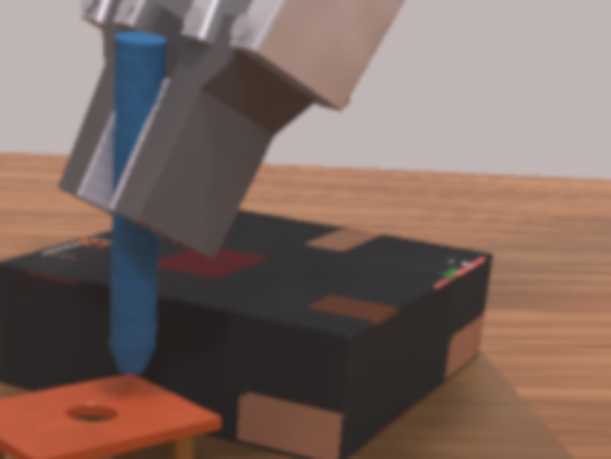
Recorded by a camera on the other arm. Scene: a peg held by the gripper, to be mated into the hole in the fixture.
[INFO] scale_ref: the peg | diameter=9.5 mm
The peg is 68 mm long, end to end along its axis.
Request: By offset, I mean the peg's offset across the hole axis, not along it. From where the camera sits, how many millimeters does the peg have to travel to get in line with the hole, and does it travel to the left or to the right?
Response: 8 mm, to the left
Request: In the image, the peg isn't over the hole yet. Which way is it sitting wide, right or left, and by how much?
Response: Right, 8 mm
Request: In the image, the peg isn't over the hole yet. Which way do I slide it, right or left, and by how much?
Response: Left, 8 mm
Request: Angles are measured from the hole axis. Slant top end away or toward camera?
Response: away
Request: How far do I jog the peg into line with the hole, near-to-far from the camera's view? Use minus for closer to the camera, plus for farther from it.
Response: -20 mm
